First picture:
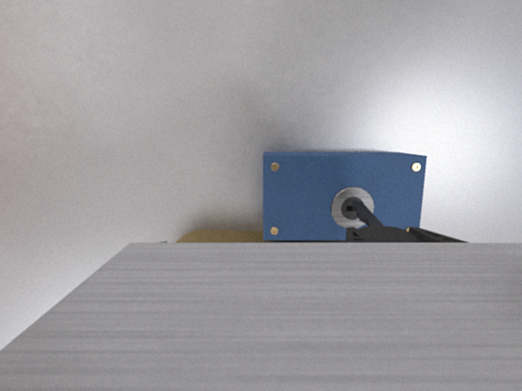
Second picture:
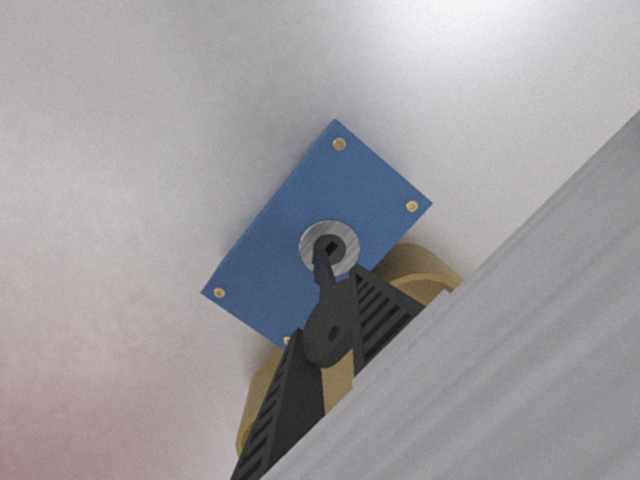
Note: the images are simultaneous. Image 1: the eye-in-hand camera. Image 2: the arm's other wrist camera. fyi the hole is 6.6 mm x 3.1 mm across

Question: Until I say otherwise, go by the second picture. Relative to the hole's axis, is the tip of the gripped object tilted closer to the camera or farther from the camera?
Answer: Closer
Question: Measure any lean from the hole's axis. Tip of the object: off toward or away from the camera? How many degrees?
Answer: Toward, 5°
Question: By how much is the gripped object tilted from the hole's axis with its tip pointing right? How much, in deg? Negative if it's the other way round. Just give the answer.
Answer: -7
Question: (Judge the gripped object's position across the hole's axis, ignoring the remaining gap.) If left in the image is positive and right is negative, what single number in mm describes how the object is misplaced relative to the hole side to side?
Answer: +4.4 mm
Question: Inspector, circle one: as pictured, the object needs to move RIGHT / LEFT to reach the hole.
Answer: Right
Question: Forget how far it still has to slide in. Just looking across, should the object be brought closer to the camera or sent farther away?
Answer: farther away
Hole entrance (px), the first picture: (352, 208)
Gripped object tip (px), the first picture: (354, 202)
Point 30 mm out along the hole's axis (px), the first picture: (374, 226)
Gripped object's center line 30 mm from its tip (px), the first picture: (377, 230)
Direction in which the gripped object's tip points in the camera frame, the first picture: [-0.01, -0.33, 0.94]
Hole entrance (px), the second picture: (329, 249)
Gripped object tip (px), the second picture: (316, 252)
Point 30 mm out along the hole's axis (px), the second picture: (332, 286)
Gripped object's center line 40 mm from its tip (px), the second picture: (335, 321)
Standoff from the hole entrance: 6.6 mm
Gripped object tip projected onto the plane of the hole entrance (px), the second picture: (317, 245)
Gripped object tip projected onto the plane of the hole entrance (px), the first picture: (350, 199)
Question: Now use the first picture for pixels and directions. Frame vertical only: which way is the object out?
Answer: Toward the top
